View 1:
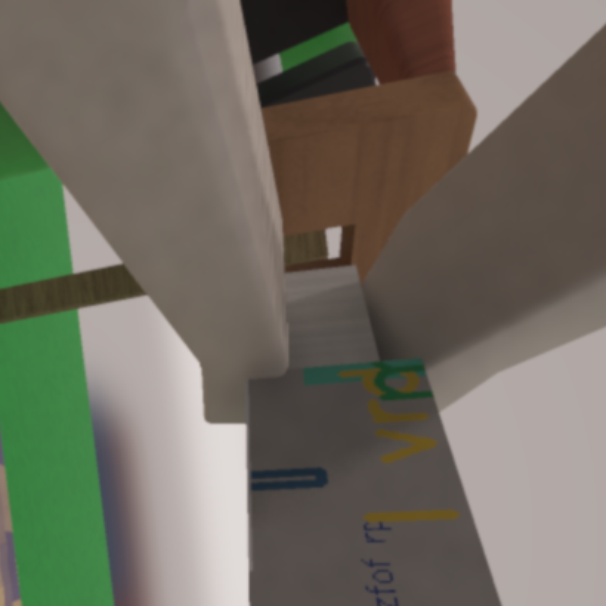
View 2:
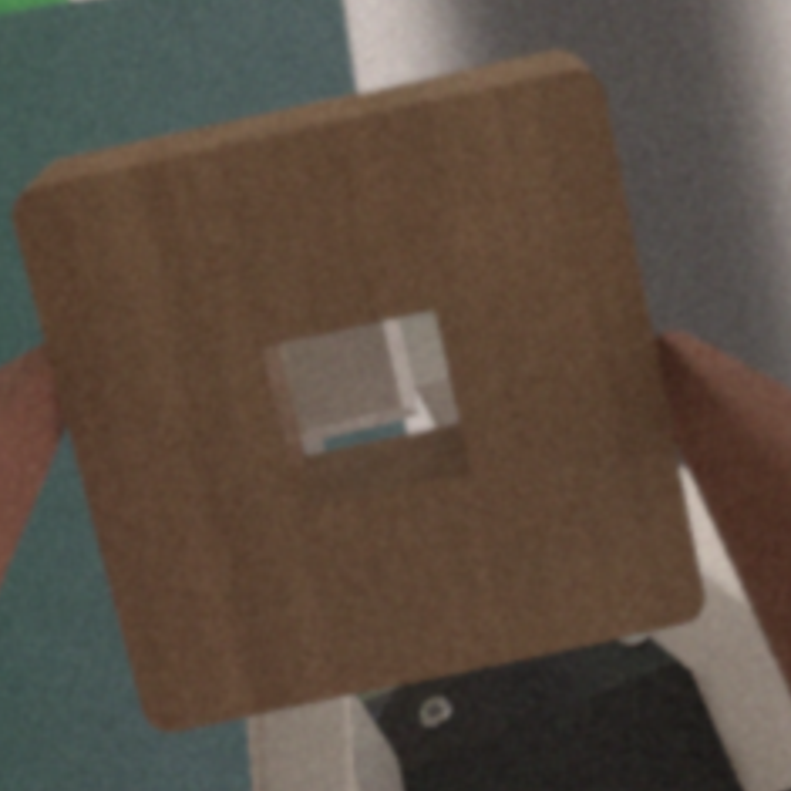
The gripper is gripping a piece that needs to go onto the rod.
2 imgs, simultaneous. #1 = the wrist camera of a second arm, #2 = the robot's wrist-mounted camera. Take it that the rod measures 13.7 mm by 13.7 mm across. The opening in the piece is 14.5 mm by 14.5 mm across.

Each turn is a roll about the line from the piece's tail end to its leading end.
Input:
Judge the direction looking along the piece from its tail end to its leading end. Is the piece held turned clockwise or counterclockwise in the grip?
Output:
counterclockwise
